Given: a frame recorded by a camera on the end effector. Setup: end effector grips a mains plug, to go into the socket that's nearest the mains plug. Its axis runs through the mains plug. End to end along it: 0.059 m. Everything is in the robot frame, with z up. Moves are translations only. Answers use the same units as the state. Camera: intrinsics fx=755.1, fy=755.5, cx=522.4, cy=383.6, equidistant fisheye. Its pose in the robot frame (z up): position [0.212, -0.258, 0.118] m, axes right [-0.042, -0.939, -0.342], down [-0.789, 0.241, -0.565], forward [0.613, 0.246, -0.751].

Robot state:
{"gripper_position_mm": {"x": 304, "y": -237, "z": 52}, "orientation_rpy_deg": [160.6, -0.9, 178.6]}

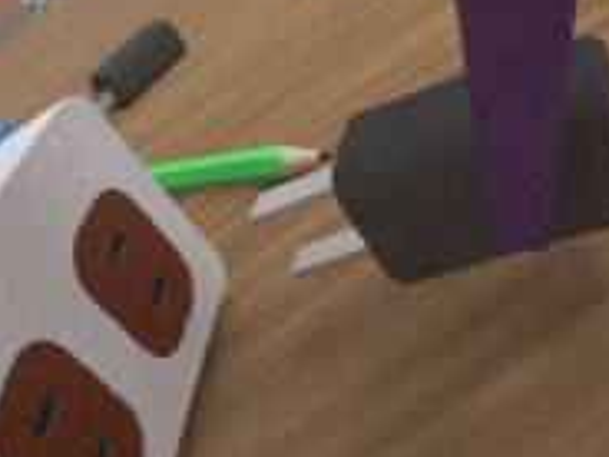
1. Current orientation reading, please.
[160.6, -0.9, 178.6]
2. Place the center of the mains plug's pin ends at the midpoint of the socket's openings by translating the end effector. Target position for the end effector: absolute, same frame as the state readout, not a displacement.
{"x": 307, "y": -206, "z": 54}
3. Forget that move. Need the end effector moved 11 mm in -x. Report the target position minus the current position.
{"x": -11, "y": 0, "z": 0}
